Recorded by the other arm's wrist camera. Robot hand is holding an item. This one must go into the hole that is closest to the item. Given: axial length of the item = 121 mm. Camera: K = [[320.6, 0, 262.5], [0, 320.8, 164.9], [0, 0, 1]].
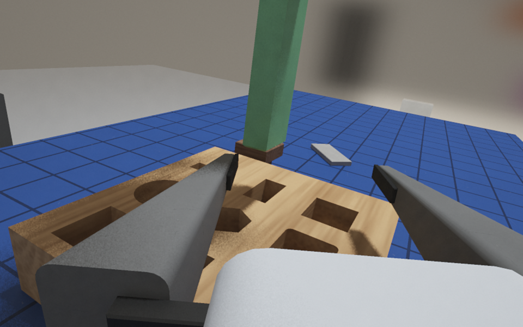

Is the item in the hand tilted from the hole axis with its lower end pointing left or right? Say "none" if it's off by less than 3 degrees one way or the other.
none
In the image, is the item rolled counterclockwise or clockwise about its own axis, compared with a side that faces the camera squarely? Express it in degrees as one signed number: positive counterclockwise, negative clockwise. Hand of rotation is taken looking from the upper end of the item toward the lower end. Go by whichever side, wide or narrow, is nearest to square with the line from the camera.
-22
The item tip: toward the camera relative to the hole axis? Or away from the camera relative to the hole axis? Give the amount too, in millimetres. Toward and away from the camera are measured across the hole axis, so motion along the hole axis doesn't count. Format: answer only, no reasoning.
toward, 10 mm
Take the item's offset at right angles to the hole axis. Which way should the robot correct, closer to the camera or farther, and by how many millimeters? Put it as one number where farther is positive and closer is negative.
+10 mm
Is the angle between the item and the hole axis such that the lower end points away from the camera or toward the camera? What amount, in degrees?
toward, 4 degrees
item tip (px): (264, 144)
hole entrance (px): (265, 190)
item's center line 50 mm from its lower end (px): (276, 60)
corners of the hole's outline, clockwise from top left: (242, 194), (265, 178), (286, 185), (265, 203)
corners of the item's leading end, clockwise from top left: (244, 146), (264, 138), (282, 142), (265, 151)
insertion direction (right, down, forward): [-0.12, 0.92, 0.38]
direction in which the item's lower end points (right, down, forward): [-0.13, 0.94, 0.32]
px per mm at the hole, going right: 1.4
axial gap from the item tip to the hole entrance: 37 mm
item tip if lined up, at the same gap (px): (272, 140)
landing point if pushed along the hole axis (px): (258, 196)
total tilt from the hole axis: 4 degrees
